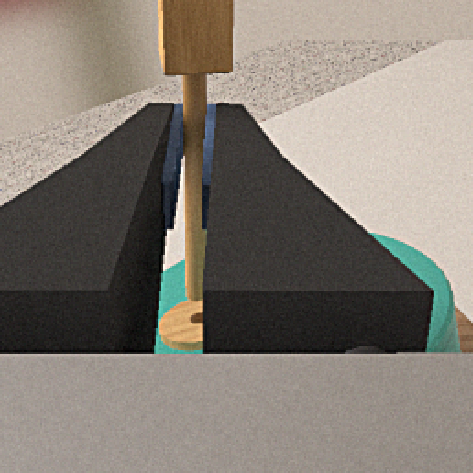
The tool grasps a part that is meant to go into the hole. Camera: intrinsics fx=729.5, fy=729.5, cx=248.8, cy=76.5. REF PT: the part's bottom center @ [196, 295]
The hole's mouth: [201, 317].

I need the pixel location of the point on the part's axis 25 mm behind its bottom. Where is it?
[195, 187]
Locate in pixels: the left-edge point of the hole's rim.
[190, 319]
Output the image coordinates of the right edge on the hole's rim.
[212, 314]
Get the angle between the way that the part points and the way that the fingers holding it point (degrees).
90
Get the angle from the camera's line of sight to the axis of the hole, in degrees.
61
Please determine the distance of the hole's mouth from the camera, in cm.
15.8 cm
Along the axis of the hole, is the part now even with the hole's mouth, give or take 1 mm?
No
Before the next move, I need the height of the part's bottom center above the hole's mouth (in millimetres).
5
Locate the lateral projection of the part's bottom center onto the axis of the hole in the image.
[196, 293]
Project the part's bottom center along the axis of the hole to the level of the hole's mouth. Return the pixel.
[201, 319]
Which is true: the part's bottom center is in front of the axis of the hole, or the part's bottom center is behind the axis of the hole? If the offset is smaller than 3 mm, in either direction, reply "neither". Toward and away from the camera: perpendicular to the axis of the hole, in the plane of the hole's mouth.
neither
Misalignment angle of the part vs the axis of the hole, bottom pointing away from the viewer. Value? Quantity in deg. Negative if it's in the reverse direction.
12
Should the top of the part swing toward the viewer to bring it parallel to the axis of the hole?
No
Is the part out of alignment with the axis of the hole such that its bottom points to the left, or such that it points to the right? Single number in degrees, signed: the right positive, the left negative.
-9
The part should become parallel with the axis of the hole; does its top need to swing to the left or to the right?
Left
